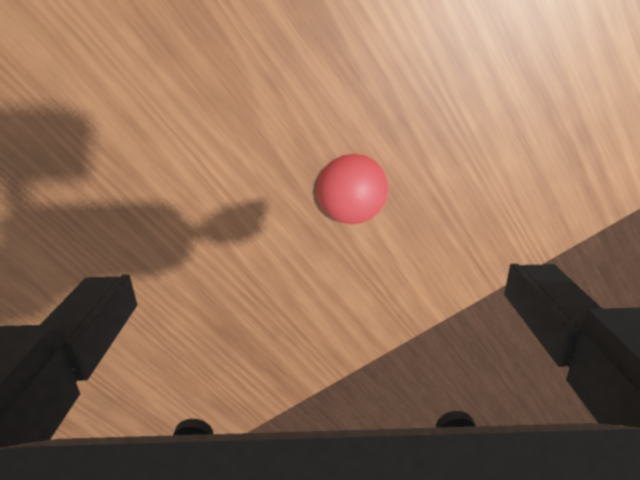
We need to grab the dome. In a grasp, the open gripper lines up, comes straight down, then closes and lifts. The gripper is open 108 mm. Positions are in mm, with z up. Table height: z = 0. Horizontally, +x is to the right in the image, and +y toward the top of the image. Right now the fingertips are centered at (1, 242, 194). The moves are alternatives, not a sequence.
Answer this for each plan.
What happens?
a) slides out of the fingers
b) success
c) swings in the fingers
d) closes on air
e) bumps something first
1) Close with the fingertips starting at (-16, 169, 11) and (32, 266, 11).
a
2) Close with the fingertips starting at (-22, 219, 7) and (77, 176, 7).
b
